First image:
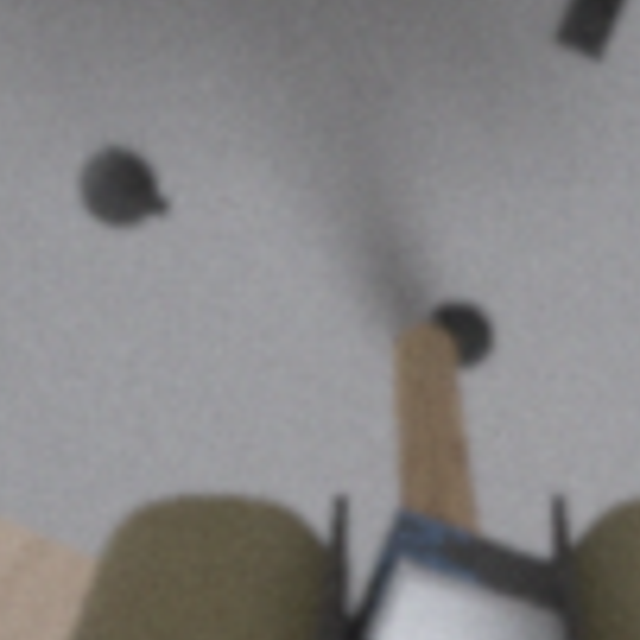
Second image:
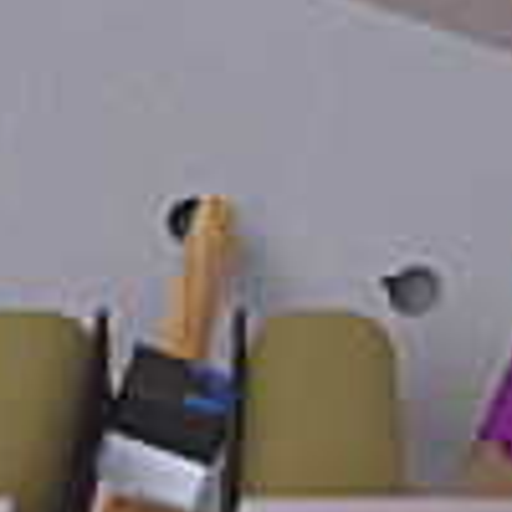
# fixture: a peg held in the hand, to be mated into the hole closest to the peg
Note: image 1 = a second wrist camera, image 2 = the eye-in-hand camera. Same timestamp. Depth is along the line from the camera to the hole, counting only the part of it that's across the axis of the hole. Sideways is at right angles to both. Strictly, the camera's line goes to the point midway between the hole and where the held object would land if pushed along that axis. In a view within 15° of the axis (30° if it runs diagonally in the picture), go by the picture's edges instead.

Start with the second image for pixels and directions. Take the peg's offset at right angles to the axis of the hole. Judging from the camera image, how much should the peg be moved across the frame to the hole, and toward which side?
2 mm toward the left

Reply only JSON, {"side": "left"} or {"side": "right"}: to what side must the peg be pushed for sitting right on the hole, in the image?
{"side": "left"}

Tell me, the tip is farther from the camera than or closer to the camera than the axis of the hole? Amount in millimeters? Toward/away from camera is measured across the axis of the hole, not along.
0 mm

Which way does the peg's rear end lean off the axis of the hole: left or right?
Left

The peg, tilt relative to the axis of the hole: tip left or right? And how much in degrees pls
Right, 11 degrees
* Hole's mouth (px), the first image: (458, 335)
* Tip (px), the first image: (423, 355)
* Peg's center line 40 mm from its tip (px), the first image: (445, 588)
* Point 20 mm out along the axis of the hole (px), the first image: (404, 432)
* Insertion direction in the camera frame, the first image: [0.16, -0.38, 0.91]
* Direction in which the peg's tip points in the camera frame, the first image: [-0.04, -0.38, 0.92]
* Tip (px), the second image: (214, 218)
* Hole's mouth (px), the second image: (192, 221)
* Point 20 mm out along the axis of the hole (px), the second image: (216, 297)
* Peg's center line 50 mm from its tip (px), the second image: (159, 447)
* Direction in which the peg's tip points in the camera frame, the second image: [0.04, -0.43, 0.90]
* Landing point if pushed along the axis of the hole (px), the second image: (212, 211)
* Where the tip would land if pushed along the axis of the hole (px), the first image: (428, 347)
